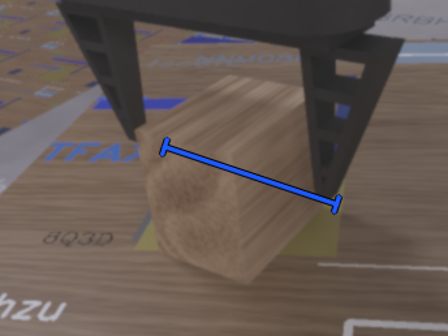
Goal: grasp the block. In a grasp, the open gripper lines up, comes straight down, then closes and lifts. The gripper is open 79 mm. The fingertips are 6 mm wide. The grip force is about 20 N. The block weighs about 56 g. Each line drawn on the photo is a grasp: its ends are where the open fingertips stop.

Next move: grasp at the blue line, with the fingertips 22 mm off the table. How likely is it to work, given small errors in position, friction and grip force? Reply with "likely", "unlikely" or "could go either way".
likely
